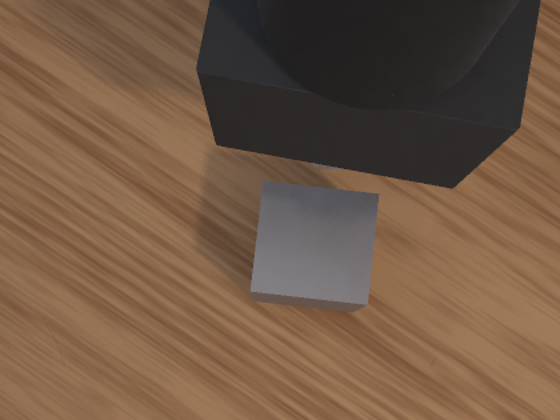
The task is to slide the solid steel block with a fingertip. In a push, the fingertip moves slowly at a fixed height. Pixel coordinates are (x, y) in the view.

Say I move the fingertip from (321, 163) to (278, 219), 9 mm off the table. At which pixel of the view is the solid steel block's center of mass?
(311, 251)

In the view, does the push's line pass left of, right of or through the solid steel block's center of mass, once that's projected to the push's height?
Left of it

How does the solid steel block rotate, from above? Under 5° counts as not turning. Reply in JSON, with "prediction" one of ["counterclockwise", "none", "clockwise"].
{"prediction": "counterclockwise"}
